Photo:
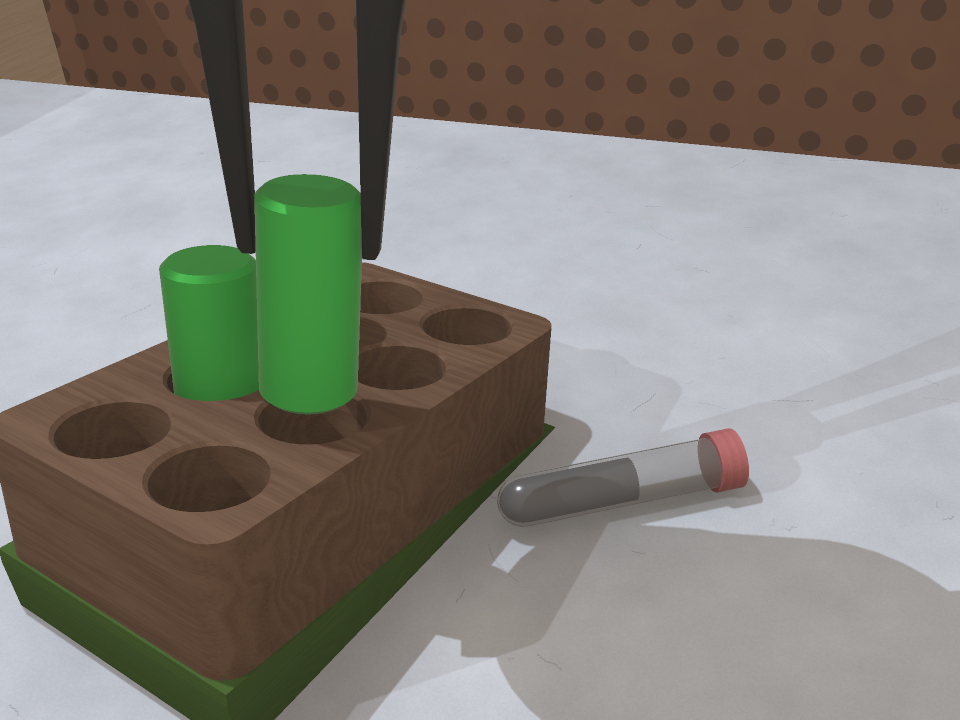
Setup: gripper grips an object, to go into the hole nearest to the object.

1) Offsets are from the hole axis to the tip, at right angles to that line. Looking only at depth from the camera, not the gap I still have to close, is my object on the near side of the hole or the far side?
It's on the near side.
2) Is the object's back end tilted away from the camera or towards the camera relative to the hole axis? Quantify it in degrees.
3 degrees towards
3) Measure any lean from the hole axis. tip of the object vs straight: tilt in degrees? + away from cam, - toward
+3°
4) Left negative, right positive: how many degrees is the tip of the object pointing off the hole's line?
-3°
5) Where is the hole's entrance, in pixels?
(312, 413)
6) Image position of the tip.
(308, 391)
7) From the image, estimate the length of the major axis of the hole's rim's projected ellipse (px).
108
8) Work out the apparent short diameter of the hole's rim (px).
54
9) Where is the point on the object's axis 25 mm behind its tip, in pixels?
(308, 321)
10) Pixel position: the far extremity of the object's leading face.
(307, 370)
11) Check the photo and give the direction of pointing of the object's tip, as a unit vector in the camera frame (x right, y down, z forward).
[-0.09, 0.87, 0.49]
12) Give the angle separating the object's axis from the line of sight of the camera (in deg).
58
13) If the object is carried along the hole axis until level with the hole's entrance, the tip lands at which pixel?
(309, 415)
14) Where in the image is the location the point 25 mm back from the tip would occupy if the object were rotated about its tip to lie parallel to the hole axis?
(305, 319)
